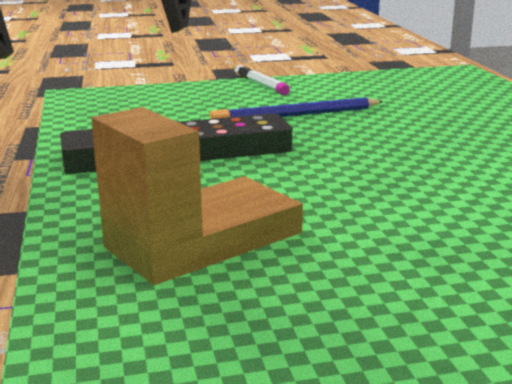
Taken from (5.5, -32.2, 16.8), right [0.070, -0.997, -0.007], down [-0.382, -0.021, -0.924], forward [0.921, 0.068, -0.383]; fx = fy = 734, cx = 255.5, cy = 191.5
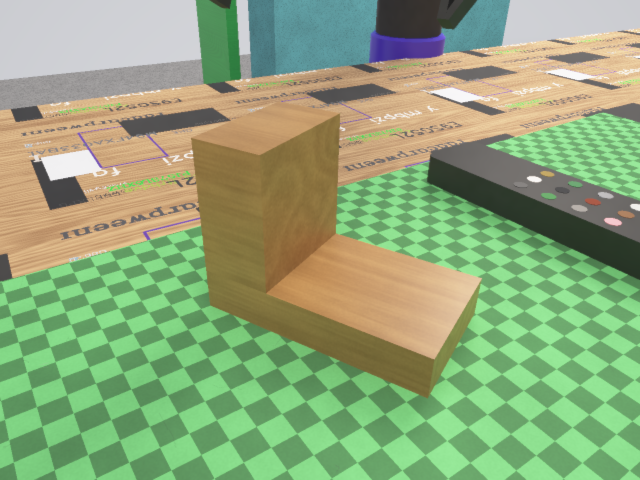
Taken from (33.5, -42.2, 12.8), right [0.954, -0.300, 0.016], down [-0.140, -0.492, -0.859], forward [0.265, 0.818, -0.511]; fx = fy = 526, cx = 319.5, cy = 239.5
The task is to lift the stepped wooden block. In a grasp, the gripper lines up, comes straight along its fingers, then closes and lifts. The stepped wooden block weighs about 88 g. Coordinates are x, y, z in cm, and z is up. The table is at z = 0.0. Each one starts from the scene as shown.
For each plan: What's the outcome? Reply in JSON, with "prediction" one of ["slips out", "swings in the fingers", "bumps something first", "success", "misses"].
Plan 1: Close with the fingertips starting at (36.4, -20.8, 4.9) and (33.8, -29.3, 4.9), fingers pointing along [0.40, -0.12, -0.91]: {"prediction": "slips out"}
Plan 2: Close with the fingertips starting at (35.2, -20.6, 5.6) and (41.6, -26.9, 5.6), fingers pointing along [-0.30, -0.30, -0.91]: {"prediction": "success"}
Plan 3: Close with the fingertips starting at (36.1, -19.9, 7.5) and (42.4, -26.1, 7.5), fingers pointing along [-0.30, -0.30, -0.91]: {"prediction": "misses"}
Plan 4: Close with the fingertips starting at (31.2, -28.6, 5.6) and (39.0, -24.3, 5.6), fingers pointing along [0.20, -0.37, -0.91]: {"prediction": "bumps something first"}
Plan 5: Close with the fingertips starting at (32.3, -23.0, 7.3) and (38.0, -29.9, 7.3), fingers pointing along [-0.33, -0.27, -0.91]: {"prediction": "misses"}
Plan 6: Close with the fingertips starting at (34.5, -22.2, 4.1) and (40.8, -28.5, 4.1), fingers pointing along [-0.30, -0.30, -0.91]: {"prediction": "success"}
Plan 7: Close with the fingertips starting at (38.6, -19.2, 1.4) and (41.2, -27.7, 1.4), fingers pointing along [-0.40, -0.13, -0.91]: {"prediction": "bumps something first"}
